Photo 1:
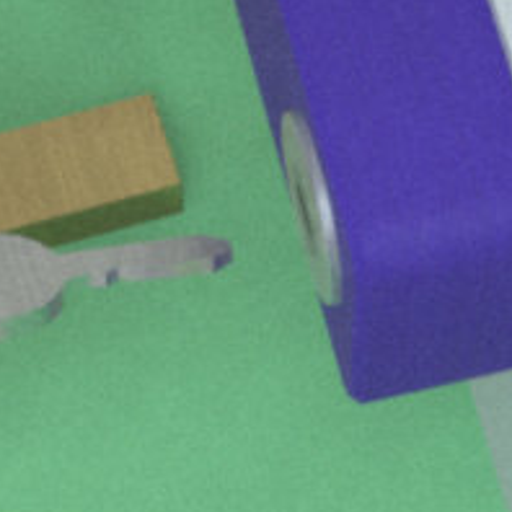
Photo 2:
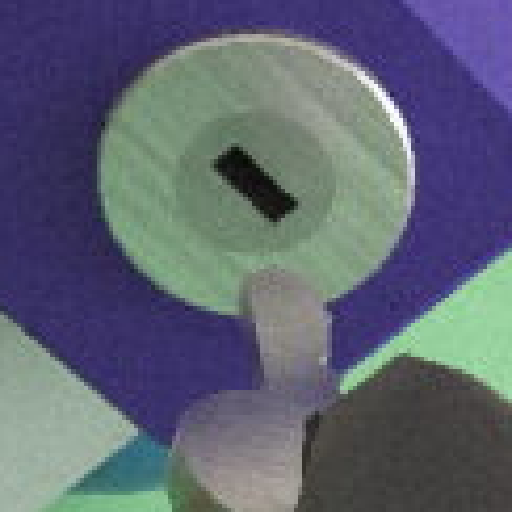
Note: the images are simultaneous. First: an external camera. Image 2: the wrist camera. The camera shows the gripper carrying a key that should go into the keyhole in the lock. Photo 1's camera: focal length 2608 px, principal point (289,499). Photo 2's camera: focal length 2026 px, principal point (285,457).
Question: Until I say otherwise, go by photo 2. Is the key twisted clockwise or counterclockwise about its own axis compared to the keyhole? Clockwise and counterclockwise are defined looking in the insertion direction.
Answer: counterclockwise

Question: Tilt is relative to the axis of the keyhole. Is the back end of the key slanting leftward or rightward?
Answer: It slants rightward.

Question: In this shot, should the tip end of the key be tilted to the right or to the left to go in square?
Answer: It should be tilted to the right.

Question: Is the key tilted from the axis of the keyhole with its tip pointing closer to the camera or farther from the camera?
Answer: farther

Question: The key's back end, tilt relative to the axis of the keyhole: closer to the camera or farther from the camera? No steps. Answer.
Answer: closer

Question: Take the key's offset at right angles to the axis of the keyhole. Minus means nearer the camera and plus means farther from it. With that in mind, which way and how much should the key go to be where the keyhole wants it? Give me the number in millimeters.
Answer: -2.4 mm

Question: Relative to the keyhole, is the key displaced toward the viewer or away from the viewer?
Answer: Away from the viewer
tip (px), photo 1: (230,251)
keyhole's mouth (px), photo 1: (304,209)
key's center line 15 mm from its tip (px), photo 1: (114,268)
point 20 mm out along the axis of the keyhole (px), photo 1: (150,244)
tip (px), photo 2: (280,281)
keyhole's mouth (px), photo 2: (255,184)
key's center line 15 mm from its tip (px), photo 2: (301,372)
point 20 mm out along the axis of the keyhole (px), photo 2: (247,321)
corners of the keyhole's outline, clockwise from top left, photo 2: (209,165), (235,143), (299,204), (273,225)
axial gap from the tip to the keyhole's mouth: 10.4 mm
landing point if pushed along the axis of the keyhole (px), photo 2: (282,213)
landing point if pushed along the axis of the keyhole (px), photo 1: (310,232)

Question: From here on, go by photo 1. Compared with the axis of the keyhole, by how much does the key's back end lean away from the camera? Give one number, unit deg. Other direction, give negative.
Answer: -8

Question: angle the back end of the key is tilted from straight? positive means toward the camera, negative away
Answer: +8°
